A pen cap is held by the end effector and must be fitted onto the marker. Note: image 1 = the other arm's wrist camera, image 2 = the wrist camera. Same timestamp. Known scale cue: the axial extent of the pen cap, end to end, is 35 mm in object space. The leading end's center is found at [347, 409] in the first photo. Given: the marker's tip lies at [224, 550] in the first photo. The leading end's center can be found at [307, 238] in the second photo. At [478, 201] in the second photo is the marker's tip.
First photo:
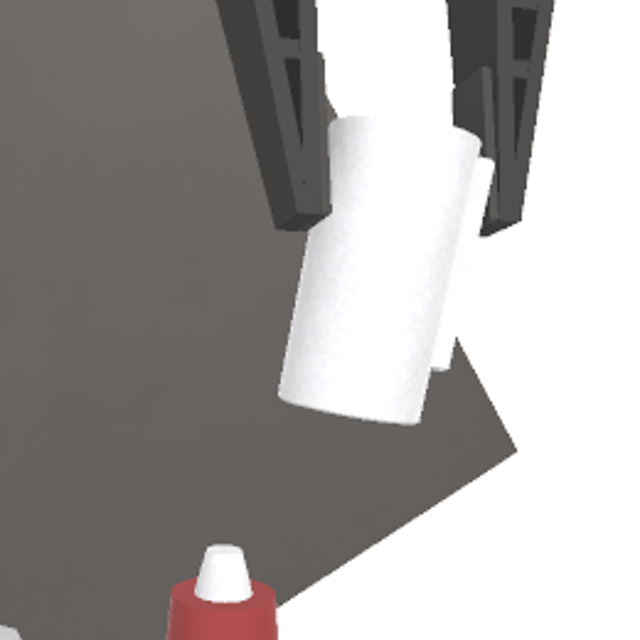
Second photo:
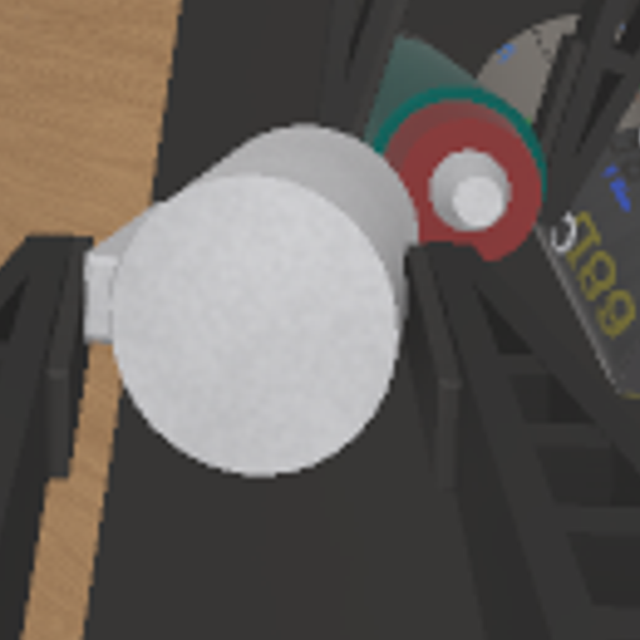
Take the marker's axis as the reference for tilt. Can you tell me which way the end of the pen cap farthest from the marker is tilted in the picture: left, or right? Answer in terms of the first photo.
Right
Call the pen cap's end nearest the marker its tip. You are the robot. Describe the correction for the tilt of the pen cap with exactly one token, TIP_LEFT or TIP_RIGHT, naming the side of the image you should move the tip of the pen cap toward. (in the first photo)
TIP_RIGHT
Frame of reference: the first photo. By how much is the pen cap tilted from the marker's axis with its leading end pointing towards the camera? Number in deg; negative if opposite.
2
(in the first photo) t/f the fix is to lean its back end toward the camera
true
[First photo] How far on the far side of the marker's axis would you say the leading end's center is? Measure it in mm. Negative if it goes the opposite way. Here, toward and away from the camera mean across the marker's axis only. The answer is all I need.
6.8
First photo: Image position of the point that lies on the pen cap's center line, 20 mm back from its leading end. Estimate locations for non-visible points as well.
[379, 255]
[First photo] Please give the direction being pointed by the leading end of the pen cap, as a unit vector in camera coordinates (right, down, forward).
[-0.17, 0.97, 0.18]
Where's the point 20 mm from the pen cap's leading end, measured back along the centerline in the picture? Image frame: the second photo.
[279, 281]
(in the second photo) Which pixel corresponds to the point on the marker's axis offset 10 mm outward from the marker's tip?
[495, 221]
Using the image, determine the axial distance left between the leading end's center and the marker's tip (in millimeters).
17.9 mm
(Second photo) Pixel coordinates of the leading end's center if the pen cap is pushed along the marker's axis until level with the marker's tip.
[298, 200]
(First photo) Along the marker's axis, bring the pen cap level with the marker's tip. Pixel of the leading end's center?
[340, 541]
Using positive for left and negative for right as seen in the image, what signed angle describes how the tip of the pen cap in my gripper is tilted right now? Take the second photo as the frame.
-9°
